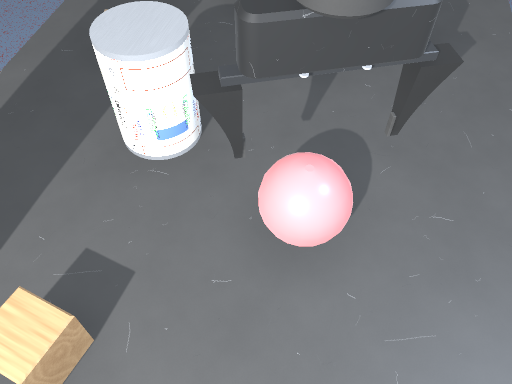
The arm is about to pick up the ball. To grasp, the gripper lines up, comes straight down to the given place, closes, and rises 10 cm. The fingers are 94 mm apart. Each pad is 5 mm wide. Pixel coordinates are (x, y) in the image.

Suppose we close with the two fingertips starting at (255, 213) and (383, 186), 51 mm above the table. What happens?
It slips out of the fingers as they lift.
